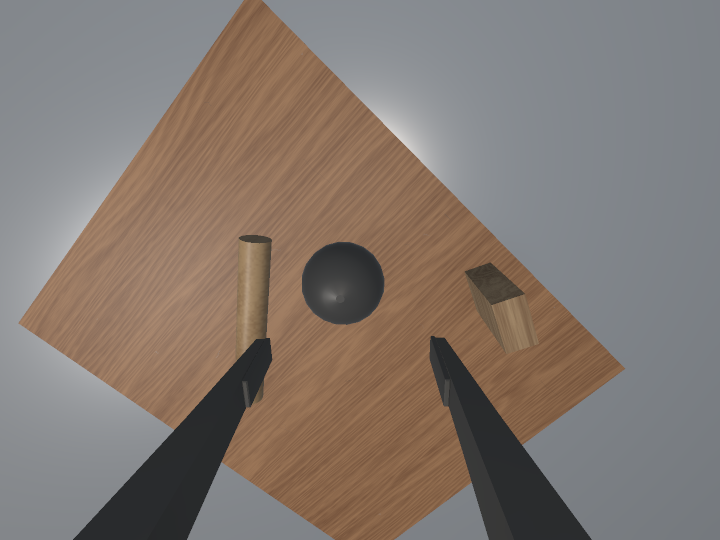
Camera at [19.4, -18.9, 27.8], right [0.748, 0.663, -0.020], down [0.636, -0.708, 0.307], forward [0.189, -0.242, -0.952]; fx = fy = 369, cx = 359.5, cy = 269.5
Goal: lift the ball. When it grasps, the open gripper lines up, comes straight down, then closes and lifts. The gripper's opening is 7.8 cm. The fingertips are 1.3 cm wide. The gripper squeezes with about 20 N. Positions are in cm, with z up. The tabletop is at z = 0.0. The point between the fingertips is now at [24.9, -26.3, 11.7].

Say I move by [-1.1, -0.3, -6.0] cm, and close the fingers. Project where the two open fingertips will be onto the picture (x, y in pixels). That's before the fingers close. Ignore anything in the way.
[278, 294] and [399, 293]

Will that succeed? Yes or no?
No

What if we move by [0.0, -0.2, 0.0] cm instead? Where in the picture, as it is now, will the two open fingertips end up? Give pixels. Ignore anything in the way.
[269, 351] and [426, 349]

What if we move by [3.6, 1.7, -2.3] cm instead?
[350, 346] and [490, 345]

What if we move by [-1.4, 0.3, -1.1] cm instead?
[258, 318] and [410, 316]

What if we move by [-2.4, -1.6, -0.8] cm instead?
[218, 334] and [370, 332]
